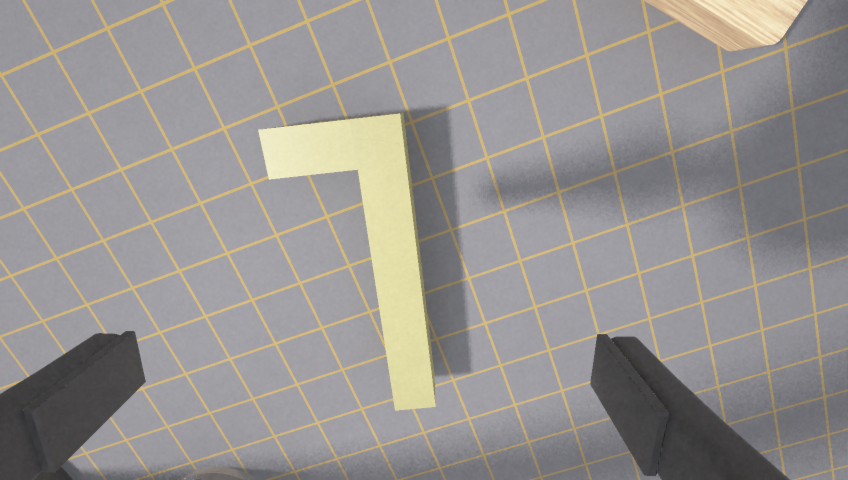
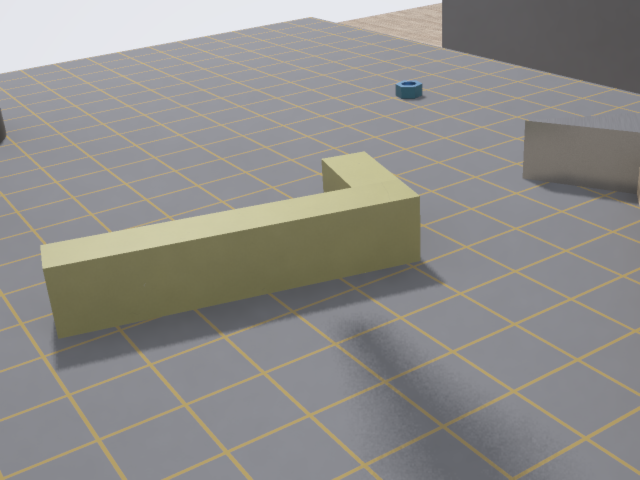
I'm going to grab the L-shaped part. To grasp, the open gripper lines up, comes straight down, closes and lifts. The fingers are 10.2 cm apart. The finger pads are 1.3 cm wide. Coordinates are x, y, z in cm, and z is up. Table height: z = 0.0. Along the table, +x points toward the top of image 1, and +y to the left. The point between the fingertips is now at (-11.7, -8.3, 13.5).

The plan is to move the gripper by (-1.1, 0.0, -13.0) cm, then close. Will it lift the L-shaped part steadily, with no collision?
Yes

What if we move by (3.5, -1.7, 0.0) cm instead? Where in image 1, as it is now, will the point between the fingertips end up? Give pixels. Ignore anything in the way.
(444, 208)

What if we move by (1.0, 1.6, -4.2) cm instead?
(332, 253)
